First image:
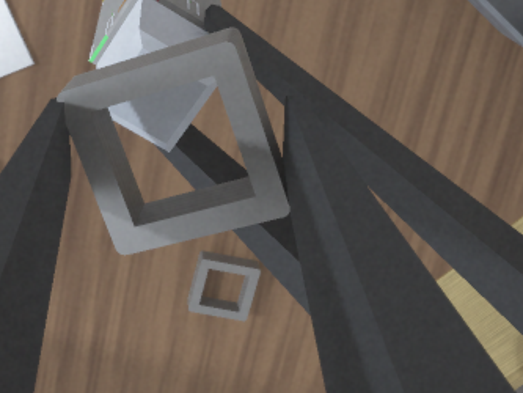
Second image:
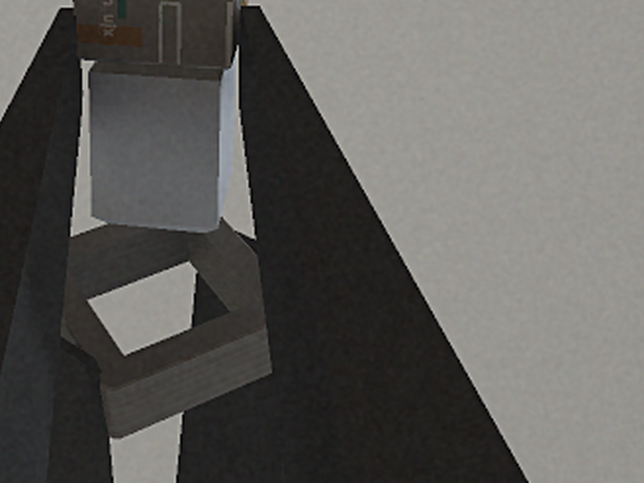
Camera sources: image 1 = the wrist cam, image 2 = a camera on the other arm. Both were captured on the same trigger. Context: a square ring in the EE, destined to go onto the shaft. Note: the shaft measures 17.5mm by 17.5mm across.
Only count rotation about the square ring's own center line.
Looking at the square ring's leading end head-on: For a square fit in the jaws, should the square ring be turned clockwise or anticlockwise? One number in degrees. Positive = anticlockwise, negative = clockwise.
18.8
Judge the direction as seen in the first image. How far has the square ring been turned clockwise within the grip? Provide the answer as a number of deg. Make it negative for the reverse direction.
-18.8
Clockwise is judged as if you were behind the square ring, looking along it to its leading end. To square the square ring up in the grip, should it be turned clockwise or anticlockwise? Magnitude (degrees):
Clockwise, 18.8°
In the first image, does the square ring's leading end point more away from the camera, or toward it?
Away
